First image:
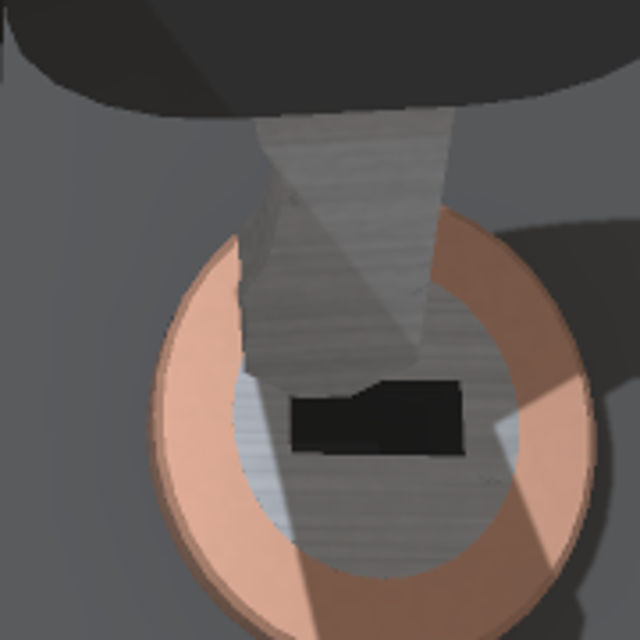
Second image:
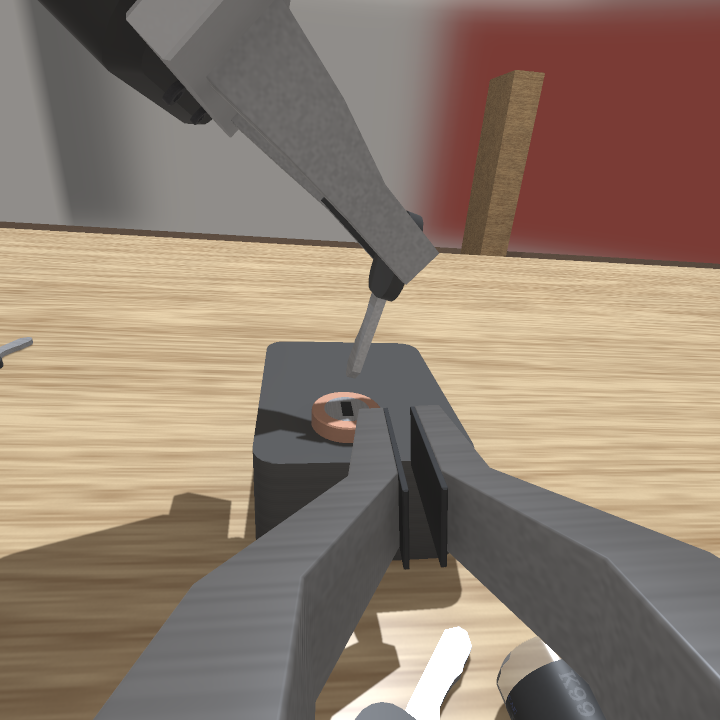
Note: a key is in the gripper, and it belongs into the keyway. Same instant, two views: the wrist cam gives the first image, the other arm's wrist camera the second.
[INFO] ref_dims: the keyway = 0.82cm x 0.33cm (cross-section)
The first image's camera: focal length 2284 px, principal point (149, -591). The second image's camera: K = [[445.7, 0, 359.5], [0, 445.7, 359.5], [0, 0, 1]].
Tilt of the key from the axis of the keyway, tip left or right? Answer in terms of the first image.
right
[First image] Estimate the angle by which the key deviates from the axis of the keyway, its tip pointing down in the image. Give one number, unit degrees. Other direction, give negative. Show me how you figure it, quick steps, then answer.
Tip at (322, 367)
20 mm back along its center line: (340, 141)
If it were straight, that would be at (394, 287)
The difference has a component of 149.6 px up in the image
At about 28.35 px/mm, that's 149.6 / 28.35 = 5.3 mm
Its back end leans asin(5.3 / 20) = 15° that way, so its tip points down in the image
Final answer: 15
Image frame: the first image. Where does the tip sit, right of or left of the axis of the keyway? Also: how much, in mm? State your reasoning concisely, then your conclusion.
Tip at (322, 367), keyway at (376, 417)
Gap along the axis ≈ 9.0 mm
Pushed straight in, it lands at (297, 394)
Its miss has a component of 77.9 px left
Scale that way ≈ 21.18 px/mm
Offset = 77.9 / 21.18 = 3.7 mm
Final answer: left, 3.7 mm
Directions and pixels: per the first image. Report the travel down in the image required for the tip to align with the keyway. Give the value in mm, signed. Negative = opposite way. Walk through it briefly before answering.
Tip at (322, 367), keyway at (376, 417)
Gap along the axis ≈ 9.0 mm
Pushed straight in, it lands at (297, 394)
Its miss has a component of 21.6 px up in the image
Scale that way ≈ 23.11 px/mm
Offset = 21.6 / 23.11 = 0.9 mm
Final answer: 0.9
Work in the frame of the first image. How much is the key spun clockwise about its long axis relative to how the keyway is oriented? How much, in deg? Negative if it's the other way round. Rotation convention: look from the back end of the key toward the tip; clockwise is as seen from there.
-3
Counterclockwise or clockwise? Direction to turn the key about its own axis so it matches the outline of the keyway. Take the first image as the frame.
clockwise
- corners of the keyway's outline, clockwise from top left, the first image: (289, 378), (460, 381), (465, 456), (290, 453)
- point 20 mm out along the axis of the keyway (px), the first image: (452, 353)
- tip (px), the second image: (350, 376)
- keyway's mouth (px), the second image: (346, 408)
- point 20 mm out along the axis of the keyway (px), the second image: (351, 347)
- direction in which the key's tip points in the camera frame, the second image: [-0.32, 0.90, 0.30]
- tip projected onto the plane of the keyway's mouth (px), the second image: (348, 402)
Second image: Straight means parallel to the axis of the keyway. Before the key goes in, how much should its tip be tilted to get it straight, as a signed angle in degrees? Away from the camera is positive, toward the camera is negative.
+7°
